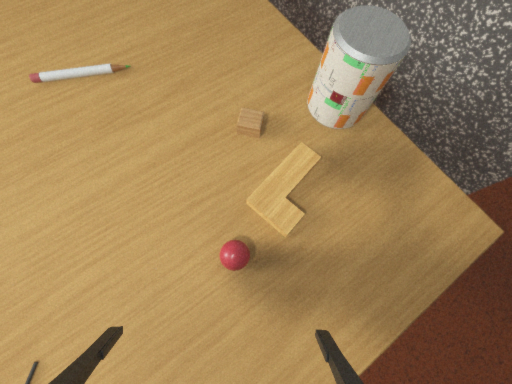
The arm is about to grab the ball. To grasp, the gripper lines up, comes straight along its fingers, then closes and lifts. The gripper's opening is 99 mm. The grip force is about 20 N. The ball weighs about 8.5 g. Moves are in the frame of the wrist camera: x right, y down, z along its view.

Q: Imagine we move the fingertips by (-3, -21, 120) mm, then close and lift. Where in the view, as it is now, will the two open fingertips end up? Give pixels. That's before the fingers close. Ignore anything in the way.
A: (182, 243) and (284, 246)

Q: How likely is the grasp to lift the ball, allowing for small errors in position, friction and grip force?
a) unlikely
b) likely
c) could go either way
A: c

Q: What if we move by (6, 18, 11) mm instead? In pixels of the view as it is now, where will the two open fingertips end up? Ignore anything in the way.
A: (144, 352) and (321, 354)

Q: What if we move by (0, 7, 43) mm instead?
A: (155, 307) and (301, 309)

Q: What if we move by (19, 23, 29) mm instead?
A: (178, 342) and (335, 344)

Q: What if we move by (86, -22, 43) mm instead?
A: (283, 263) and (426, 267)
